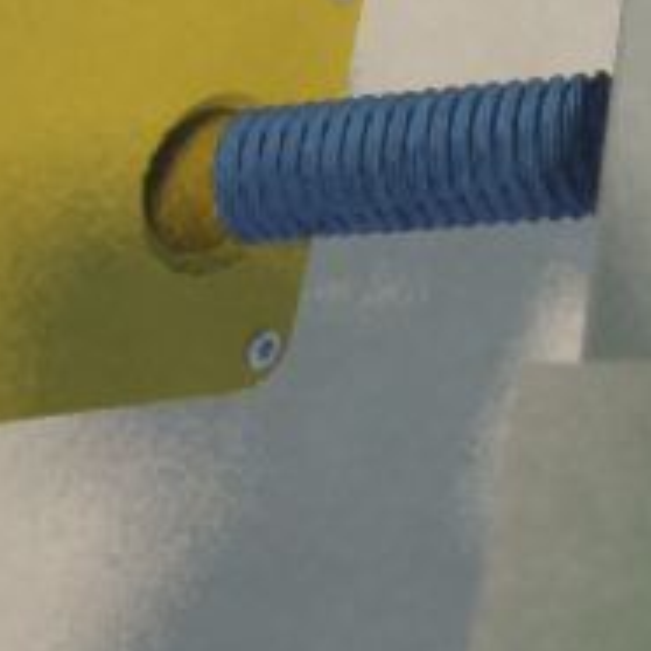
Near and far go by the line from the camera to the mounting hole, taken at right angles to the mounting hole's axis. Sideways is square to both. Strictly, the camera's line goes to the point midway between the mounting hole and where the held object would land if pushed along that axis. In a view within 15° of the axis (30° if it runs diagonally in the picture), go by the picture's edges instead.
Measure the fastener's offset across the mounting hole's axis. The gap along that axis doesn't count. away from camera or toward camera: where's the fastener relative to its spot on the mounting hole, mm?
away from camera, 1 mm
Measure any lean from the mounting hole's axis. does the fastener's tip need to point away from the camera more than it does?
yes
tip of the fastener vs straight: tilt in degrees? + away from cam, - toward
-12°
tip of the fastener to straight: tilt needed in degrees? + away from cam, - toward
+12°
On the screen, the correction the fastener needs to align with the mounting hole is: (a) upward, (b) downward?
(b) downward
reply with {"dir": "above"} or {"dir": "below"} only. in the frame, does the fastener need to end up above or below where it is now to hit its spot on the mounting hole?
{"dir": "below"}
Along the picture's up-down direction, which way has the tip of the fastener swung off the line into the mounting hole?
Downward
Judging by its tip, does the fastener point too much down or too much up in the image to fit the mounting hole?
down
